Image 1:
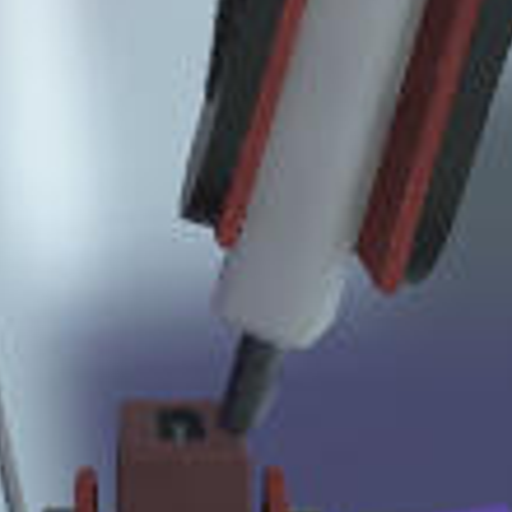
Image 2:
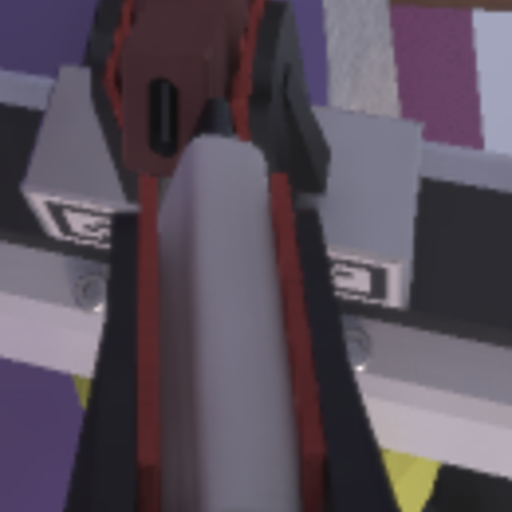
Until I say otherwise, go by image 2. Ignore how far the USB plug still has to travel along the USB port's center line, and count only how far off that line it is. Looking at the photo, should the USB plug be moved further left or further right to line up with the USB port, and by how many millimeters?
Further left, 4 mm

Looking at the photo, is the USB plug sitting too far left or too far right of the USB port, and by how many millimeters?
Too far right, 4 mm

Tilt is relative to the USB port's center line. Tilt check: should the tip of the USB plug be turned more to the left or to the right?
right

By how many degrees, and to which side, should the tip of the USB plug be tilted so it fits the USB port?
17° to the right

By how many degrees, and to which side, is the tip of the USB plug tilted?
17° to the left

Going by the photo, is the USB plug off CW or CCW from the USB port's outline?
It's off 18° CW.

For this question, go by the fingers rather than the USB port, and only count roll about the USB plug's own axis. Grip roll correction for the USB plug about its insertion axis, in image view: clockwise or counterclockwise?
counterclockwise
